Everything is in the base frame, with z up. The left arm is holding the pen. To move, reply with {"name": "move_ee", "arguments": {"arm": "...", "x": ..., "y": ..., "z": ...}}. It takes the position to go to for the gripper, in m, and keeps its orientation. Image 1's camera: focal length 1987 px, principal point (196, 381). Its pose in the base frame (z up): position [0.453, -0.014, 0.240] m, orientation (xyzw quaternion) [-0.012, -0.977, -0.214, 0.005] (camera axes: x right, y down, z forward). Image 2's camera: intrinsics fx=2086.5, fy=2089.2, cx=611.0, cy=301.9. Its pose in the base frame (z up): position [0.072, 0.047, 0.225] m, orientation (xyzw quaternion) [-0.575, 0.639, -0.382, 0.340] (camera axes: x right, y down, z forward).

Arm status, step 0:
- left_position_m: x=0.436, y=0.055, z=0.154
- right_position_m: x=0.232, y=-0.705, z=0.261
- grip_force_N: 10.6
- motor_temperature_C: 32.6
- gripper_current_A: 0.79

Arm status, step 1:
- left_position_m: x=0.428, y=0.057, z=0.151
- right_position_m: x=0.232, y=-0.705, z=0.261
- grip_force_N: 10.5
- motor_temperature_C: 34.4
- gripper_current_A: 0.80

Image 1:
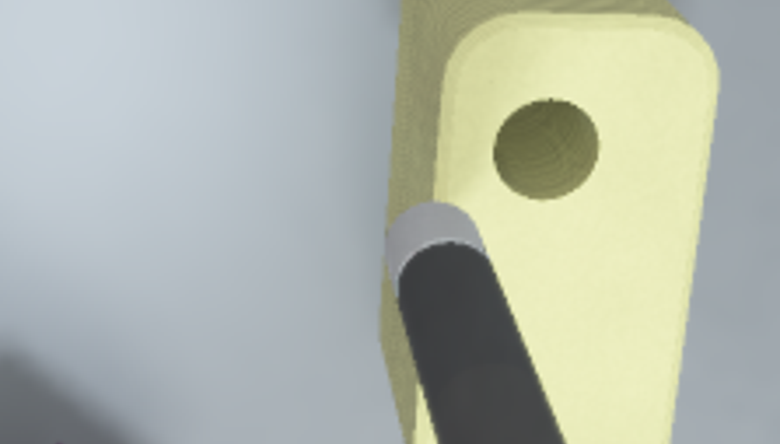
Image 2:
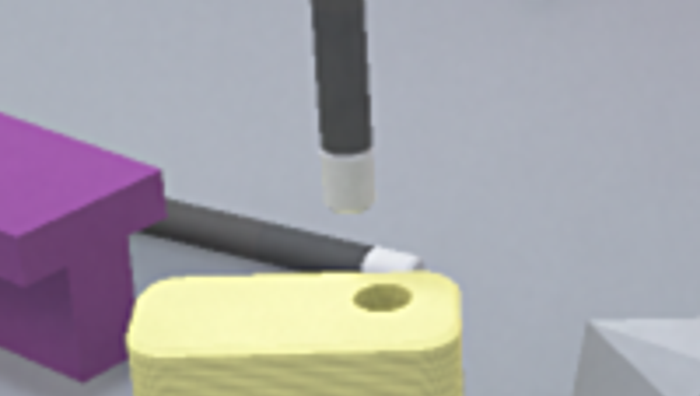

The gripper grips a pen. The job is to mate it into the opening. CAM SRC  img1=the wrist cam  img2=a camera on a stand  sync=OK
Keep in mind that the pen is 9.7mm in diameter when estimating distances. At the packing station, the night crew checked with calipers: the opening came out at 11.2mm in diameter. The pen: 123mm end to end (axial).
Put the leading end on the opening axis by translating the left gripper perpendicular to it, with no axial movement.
{"name": "move_ee", "arguments": {"arm": "left", "x": 0.415, "y": 0.052, "z": 0.151}}
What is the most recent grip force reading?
10.5 N
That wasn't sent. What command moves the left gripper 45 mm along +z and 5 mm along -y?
{"name": "move_ee", "arguments": {"arm": "left", "x": 0.428, "y": 0.052, "z": 0.196}}
